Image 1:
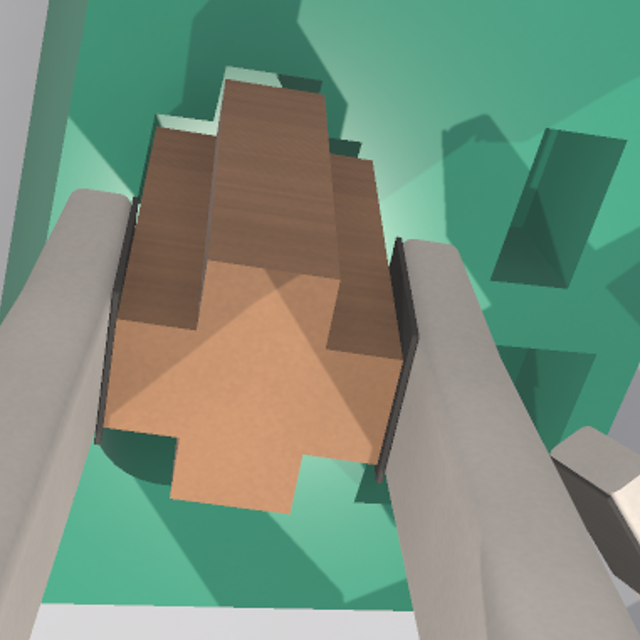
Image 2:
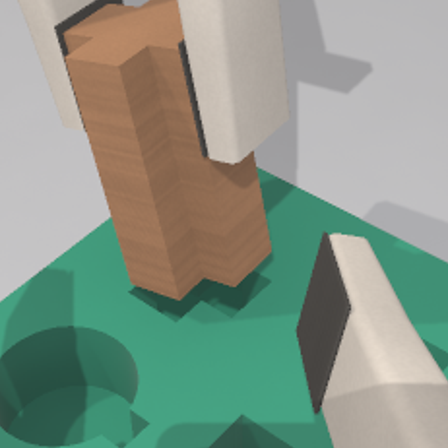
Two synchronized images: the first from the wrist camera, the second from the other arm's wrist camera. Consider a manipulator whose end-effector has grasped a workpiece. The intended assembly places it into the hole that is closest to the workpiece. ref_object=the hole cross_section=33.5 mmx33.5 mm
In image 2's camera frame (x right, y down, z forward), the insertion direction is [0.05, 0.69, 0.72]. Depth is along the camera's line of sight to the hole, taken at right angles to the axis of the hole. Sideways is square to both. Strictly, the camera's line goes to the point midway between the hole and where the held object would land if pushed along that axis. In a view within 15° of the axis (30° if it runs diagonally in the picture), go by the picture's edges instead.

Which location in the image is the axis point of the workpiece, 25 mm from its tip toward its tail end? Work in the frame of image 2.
(176, 163)
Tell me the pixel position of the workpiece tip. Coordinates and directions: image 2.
(197, 252)
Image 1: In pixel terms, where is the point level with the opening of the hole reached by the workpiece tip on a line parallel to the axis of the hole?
(250, 172)
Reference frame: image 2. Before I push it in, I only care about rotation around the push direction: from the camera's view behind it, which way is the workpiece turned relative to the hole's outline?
Counterclockwise
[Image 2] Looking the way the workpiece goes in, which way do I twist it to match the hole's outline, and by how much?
Clockwise, 4.1°
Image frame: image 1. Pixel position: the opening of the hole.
(250, 172)
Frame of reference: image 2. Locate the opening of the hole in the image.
(198, 267)
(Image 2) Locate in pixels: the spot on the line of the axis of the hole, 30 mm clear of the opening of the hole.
(193, 172)
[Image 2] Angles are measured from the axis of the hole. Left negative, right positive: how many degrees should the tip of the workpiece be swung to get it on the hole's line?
-9.0°
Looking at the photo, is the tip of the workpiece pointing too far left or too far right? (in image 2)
It's pointing too far right.
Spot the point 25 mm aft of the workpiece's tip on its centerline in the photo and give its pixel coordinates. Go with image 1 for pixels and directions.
(255, 263)
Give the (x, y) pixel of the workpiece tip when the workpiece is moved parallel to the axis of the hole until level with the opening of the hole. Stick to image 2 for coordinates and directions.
(198, 267)
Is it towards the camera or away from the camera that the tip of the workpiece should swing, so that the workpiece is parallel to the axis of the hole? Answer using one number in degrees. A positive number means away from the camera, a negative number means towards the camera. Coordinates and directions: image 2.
9.4
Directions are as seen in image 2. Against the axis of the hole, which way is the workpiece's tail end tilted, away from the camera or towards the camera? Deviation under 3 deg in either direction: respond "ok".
Away
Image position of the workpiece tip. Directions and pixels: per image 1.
(257, 188)
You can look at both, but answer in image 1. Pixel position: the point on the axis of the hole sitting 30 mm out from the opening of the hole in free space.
(292, 270)
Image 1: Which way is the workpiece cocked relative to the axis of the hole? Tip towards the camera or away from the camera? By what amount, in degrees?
8.0 deg away
